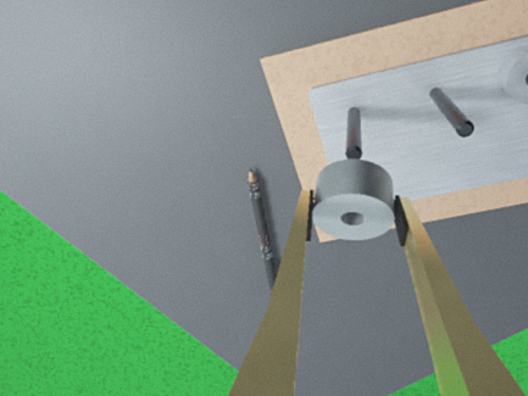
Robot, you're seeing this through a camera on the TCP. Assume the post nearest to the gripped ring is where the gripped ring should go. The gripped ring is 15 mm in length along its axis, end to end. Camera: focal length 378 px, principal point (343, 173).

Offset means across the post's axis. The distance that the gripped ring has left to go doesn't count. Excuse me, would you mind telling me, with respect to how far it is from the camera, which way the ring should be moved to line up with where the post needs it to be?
Farther from the camera

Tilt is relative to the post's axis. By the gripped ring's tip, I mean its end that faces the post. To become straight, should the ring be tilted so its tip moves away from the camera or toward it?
It should be tilted so its tip moves away from the camera.

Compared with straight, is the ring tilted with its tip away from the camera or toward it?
It's tilted with its tip toward the camera.

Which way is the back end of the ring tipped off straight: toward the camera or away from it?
The back end is tipped away from the camera.
